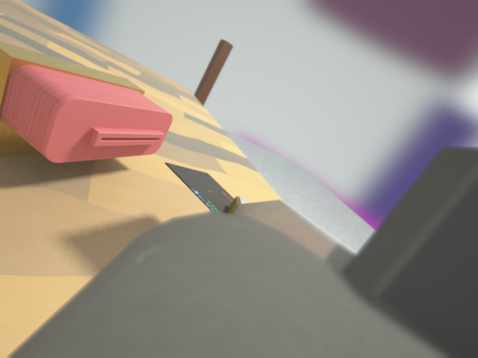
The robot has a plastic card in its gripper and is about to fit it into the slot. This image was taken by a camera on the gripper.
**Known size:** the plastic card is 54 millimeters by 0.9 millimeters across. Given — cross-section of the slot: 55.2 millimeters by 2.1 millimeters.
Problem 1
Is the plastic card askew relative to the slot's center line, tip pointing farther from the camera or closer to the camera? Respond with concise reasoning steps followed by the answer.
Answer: If it were straight, the plastic card would be seen about 68° from end-on
It's seen about 64° from end-on
Its back end leans 68 - 64 = 4° closer to the camera, so its tip points farther from the camera
Answer: farther
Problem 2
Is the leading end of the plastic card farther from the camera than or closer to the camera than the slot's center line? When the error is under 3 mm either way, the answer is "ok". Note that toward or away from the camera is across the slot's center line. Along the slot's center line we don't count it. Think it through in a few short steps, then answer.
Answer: Tip at [189, 168], slot at [134, 139]
Gap along the axis ≈ 47.7 mm
Pushed straight in, it lands at [135, 129]
Its miss has a component of 6.0 px closer to the camera
Scale that way ≈ 0.91 px/mm
Offset = 6.0 / 0.91 = 6.6 mm
Answer: closer
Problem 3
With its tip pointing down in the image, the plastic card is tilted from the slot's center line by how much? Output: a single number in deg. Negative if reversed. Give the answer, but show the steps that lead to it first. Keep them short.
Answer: Tip at [189, 168]
30 mm back along its center line: [221, 200]
If it were straight, that would be at [226, 195]
The difference has a component of 7.0 px down in the image
At about 1.65 px/mm, that's 7.0 / 1.65 = 4.2 mm
Its back end leans asin(4.2 / 30) = 8° that way, so its tip points up in the image
Answer: -8
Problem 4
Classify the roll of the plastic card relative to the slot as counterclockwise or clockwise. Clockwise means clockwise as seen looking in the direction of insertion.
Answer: clockwise
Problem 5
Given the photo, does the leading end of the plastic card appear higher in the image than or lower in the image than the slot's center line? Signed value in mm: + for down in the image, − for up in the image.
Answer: -5.6
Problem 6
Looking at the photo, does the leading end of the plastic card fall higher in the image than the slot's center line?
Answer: yes
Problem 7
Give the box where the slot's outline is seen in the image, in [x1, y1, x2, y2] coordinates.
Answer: [101, 138, 159, 141]
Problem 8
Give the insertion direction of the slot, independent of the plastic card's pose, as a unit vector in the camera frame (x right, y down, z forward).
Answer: [-0.80, -0.56, 0.20]
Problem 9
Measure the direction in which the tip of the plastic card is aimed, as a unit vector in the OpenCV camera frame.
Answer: [-0.70, -0.65, 0.28]
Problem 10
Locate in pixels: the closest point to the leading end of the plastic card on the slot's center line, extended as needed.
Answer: [187, 178]
